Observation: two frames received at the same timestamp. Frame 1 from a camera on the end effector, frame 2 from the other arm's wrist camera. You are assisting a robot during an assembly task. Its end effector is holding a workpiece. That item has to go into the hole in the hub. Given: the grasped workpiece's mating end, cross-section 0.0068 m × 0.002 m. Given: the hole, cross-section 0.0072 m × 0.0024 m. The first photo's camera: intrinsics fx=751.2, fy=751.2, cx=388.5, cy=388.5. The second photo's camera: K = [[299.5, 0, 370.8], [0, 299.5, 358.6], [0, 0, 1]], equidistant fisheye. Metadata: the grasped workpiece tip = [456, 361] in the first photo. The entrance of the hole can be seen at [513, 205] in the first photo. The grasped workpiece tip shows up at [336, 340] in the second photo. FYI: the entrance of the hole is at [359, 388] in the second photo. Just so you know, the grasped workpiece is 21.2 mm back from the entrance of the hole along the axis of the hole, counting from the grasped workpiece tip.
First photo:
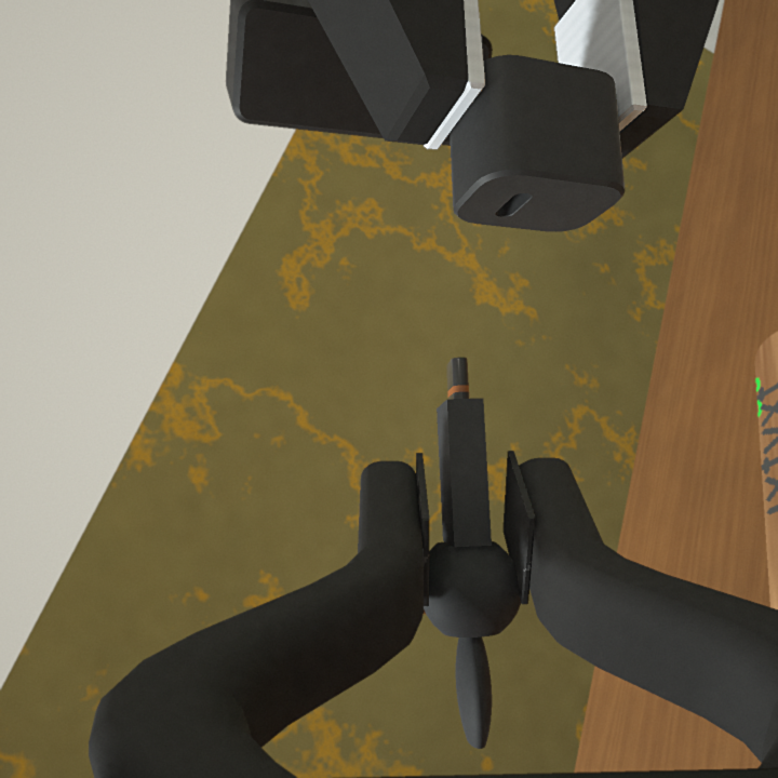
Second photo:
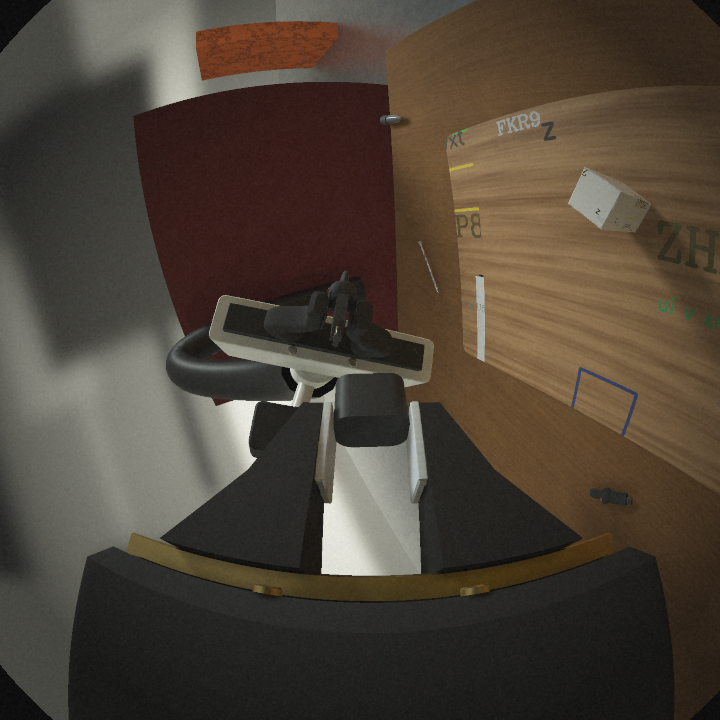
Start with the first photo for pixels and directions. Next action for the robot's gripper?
Tilt the workpiece's back end 4 degrees closer to the camera, pivoting on its tip. Twist it 15 degrees clockwise, as seen from its back end. Move the workpiece 8 mm right and 1 mm farther from the camera. Then slide it straight in.
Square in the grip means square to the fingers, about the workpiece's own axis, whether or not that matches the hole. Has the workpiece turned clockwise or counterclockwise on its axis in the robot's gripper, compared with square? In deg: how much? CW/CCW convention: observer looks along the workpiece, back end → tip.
3 degrees clockwise
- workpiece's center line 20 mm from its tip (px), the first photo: [464, 521]
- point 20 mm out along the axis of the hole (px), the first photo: [522, 351]
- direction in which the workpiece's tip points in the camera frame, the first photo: [-0.04, -0.99, 0.13]
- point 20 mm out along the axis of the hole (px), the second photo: [359, 347]
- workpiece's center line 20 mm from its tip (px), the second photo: [340, 307]
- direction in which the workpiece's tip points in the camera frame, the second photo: [0.00, 0.72, -0.70]
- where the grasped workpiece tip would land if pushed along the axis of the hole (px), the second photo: [332, 384]
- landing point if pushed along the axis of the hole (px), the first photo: [449, 206]
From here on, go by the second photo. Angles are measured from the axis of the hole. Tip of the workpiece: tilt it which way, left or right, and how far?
2° to the right
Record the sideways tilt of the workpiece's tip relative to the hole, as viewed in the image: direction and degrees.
Left, 2°
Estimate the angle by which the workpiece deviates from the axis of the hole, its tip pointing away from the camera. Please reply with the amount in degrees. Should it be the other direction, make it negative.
3
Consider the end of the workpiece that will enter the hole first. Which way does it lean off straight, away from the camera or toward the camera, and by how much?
Away from the camera, 3°
